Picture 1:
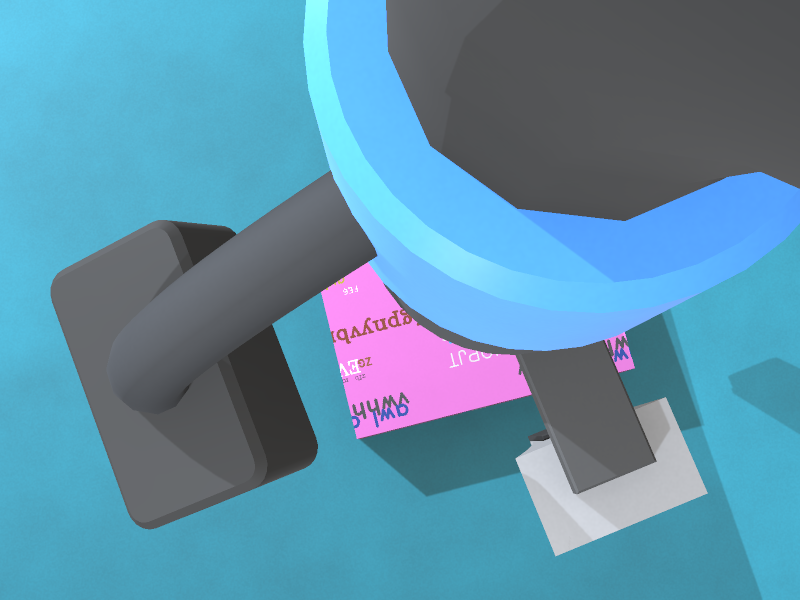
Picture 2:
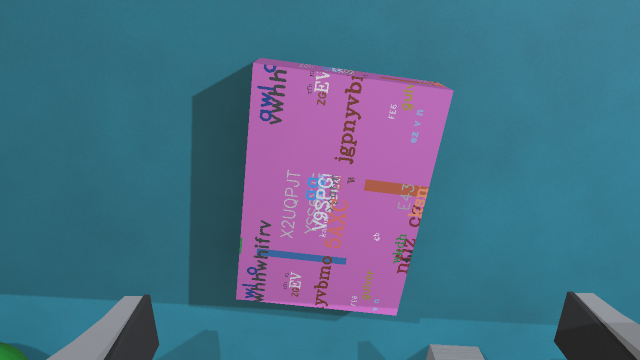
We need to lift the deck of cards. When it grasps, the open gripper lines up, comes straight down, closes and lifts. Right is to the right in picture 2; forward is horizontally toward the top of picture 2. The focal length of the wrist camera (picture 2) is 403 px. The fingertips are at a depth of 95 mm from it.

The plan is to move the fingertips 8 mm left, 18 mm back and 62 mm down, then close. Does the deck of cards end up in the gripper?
Yes

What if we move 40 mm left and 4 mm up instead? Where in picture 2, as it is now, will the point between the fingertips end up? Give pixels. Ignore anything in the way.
[182, 331]

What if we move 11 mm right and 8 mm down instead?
[399, 297]

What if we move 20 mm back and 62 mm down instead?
[340, 251]

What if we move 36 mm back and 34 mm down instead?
[345, 335]
